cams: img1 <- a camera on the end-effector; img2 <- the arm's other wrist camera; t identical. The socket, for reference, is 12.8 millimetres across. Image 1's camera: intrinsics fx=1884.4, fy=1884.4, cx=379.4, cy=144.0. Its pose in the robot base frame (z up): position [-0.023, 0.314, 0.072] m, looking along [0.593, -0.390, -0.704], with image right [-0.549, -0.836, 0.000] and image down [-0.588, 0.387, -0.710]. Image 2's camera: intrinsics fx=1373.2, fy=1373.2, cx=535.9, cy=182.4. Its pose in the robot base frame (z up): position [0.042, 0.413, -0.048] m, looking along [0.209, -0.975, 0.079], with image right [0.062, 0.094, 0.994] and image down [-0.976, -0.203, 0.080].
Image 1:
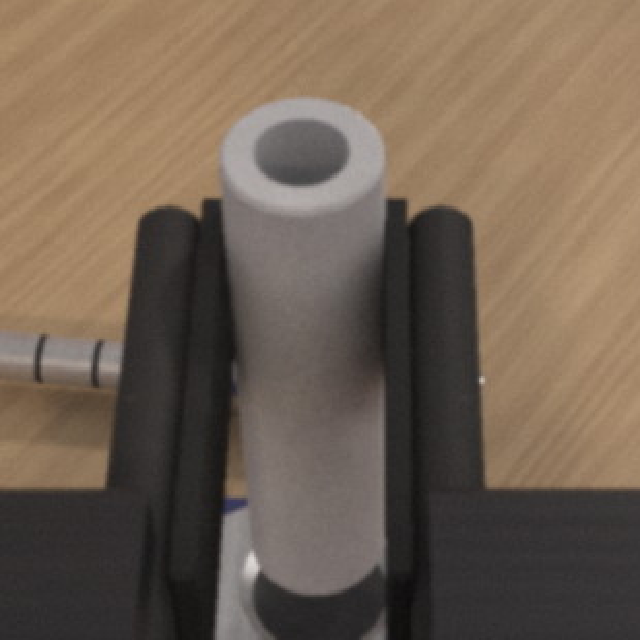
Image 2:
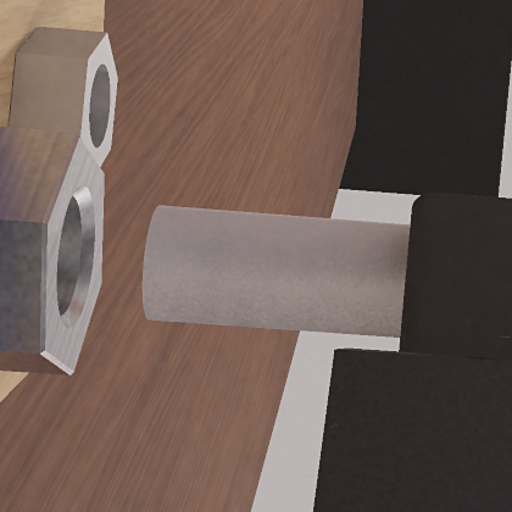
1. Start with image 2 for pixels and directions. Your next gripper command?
It's lined up and straight, so guide it straight in.

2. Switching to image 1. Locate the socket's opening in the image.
(319,585)

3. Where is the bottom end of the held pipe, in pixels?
(317,537)

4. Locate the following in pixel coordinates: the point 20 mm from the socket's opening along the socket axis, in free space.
(313,460)

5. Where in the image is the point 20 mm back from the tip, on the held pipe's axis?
(311,403)

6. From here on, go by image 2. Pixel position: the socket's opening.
(76,256)

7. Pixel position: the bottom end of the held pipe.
(154,262)

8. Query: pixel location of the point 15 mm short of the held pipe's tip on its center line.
(297,273)

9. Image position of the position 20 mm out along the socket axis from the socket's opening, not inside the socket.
(268,270)

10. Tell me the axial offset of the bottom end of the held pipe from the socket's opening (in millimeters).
8.1 mm

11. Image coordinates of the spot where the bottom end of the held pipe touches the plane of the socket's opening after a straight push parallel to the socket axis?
(76,256)

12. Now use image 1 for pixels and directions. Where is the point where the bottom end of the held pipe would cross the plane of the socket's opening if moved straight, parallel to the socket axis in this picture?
(319,585)

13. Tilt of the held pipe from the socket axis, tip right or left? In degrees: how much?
0°
